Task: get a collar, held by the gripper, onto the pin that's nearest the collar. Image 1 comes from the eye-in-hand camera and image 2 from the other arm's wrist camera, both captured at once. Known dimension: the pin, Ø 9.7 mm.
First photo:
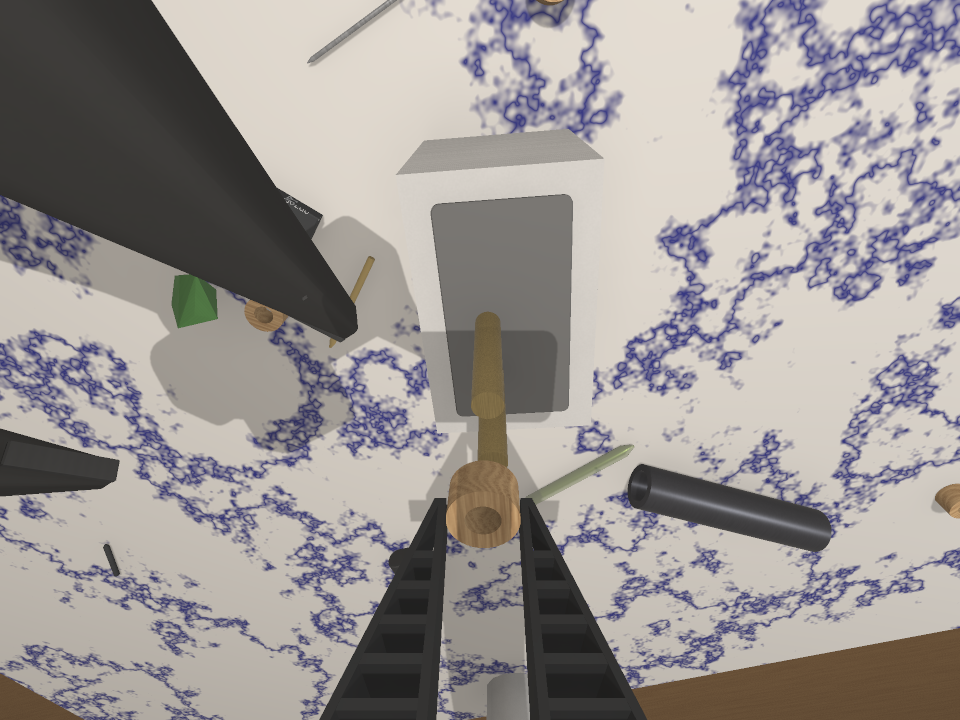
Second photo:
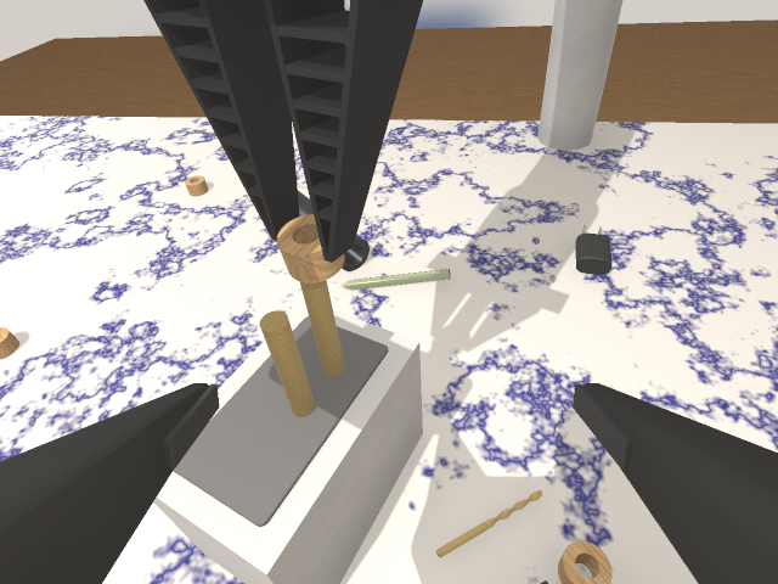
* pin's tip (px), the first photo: (492, 463)
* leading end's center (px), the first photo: (484, 487)
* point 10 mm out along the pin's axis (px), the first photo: (493, 487)
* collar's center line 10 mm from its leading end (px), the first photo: (483, 511)
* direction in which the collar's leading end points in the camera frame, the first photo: [0.02, -0.43, 0.90]
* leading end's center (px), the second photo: (316, 262)
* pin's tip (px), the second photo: (313, 280)
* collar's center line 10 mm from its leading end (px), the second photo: (309, 241)
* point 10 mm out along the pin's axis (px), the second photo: (308, 259)
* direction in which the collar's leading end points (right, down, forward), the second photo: [0.12, 0.66, 0.74]
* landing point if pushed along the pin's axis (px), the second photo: (320, 281)
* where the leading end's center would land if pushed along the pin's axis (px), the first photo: (484, 466)

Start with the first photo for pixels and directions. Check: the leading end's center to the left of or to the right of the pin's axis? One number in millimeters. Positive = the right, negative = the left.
-3

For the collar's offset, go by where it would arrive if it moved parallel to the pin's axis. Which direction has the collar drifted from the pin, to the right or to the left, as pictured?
It has drifted to the left.

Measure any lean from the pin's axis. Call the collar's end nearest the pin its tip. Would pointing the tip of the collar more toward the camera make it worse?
No

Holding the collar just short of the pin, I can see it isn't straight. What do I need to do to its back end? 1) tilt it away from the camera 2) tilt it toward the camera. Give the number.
1

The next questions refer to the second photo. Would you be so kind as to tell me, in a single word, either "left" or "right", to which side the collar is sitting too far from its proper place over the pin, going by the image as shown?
right
